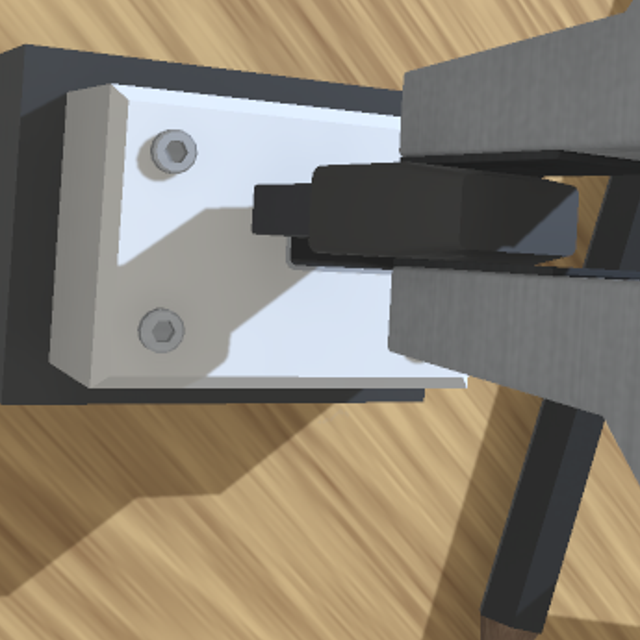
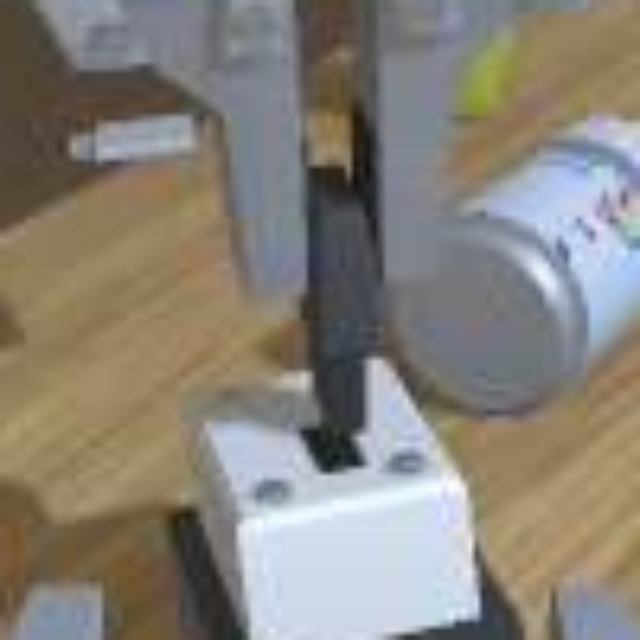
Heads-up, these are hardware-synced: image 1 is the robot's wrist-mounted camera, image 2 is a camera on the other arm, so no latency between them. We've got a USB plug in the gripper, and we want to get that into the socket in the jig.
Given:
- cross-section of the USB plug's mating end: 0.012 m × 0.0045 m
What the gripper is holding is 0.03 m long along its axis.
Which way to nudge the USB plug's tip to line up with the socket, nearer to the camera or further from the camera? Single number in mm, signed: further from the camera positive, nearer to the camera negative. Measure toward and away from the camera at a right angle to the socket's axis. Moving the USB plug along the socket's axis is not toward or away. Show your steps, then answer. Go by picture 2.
Picture 2: tip at (338, 409), socket at (332, 447)
Picture 1: tip at (308, 213), socket at (353, 240)
Let g be the gap along the axis, d the offset away from picture 2's camera, and s the offset to the right in picture 2
s ≈ 1.3 mm
In picture 2 it looks 4.4 mm out along the axis: 0.9 g + 0.44 d = 4.4
In picture 1 it looks -4.4 mm out along the axis: 0.42 g - 0.9 d + 0.1 s = -4.4
Solving: g = 2.0 mm, d = 6.0 mm
So: -6.0
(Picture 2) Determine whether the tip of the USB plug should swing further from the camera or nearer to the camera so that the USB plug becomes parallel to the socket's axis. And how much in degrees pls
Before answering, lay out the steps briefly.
If it were straight, the USB plug would be seen about 65° from end-on
It's seen about 56° from end-on
Its tail end leans 65 - 56 = 9° nearer to the camera, so its tip points further from the camera
So: 9 degrees nearer
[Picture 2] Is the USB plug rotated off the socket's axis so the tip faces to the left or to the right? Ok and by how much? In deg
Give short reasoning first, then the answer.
Tip at (338, 409)
30 mm back along its center line: (329, 188)
If it were straight, that would be at (310, 175)
The difference has a component of 17.5 px to the right
At about 8.75 px/mm, that's 17.5 / 8.75 = 2.0 mm
Its tail end leans asin(2.0 / 30) = 4° that way, so its tip points to the left
So: 4 degrees left
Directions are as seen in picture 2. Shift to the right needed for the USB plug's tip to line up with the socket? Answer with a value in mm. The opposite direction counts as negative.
-1.3
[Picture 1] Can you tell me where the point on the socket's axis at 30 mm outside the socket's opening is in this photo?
(516, 262)
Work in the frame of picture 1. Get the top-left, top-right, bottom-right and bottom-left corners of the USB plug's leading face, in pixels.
(252, 184), (364, 194), (361, 241), (249, 234)
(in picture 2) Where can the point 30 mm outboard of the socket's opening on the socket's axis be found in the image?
(303, 210)
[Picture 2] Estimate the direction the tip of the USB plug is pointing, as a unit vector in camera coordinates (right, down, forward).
[0.04, 0.85, 0.53]
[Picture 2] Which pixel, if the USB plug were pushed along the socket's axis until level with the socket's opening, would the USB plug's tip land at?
(340, 424)
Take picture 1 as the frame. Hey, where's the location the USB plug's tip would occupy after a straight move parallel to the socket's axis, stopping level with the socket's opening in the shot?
(300, 212)
